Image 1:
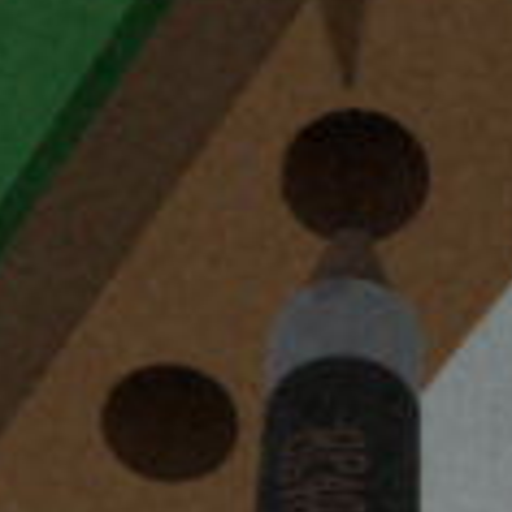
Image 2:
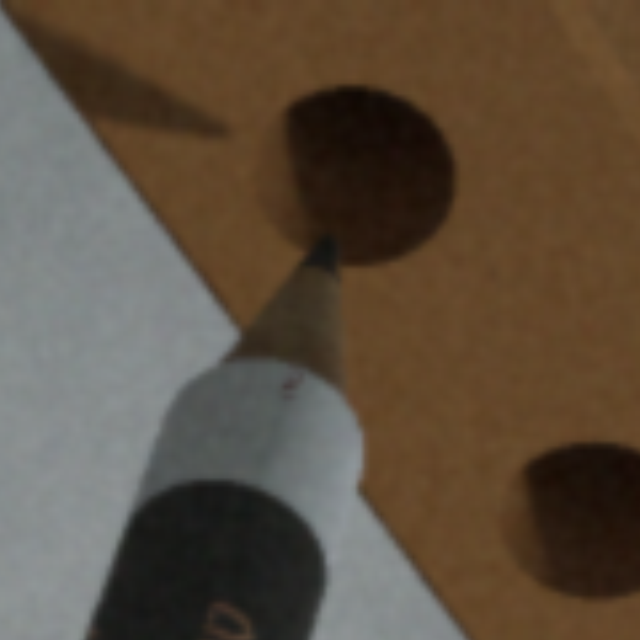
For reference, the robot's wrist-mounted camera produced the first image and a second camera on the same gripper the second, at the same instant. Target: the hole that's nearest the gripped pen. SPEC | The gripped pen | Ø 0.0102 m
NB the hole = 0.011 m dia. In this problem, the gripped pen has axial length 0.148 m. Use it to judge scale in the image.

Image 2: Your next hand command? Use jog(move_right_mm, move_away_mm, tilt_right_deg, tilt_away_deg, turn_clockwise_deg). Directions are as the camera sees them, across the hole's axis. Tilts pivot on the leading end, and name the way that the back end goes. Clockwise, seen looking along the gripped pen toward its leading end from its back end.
jog(0.2, 0.0, 0, 0, 0)
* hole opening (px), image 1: (354, 177)
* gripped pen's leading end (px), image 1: (352, 216)
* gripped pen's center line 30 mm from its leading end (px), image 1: (341, 436)
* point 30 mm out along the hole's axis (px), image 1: (342, 384)
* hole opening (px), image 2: (354, 177)
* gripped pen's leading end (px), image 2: (327, 243)
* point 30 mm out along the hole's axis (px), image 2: (244, 506)
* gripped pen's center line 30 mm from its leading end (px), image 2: (215, 586)
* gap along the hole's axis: 6.7 mm
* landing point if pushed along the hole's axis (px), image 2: (350, 176)
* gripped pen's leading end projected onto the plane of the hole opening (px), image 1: (354, 174)
